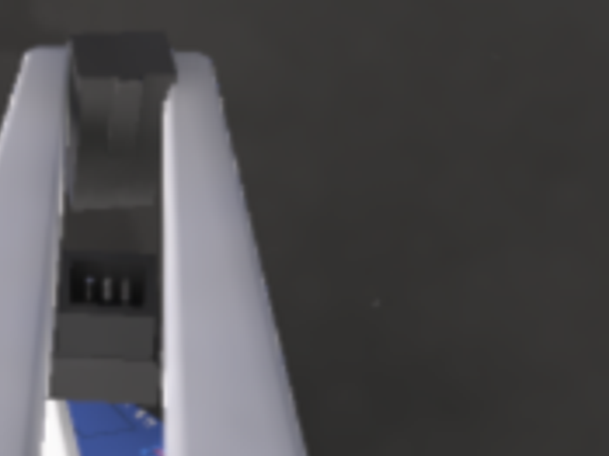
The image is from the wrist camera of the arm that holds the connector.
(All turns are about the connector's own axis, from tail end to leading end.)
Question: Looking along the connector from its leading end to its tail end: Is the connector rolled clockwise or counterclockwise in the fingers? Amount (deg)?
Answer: Clockwise, 11°
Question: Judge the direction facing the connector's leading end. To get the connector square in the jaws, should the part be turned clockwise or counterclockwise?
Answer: Counterclockwise
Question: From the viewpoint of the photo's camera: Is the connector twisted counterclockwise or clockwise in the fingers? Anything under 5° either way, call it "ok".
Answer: Counterclockwise
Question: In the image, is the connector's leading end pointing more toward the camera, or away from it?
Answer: Away
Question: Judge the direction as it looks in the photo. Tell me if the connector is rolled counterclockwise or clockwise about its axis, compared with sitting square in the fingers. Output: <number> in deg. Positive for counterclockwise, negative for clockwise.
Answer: 11
